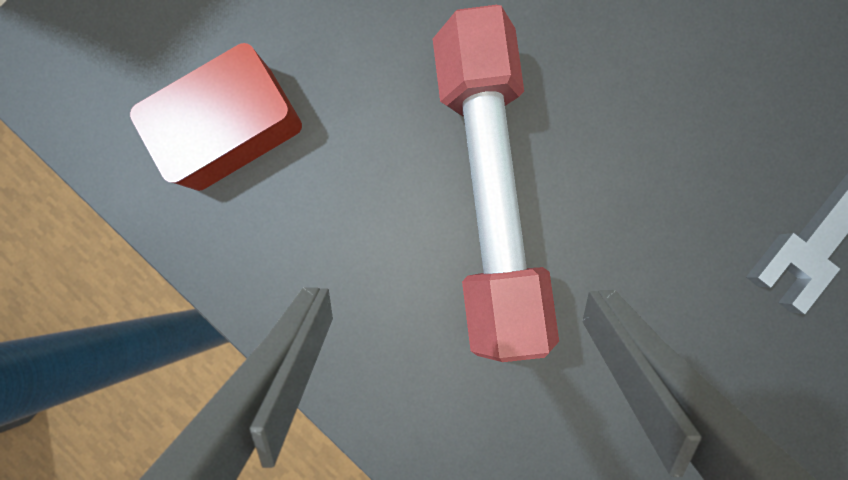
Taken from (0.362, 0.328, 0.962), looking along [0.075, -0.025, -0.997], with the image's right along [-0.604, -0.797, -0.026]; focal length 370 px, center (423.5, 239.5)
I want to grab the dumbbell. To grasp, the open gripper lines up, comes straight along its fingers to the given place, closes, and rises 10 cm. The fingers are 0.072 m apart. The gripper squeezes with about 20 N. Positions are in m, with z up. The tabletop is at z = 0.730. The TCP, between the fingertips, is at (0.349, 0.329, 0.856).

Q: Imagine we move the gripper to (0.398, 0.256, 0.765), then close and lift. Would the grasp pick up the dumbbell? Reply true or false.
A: false

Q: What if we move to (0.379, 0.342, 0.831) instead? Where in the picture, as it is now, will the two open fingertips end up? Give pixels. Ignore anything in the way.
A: (273, 251) and (473, 253)

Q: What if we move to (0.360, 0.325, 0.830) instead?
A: (342, 265) and (545, 267)
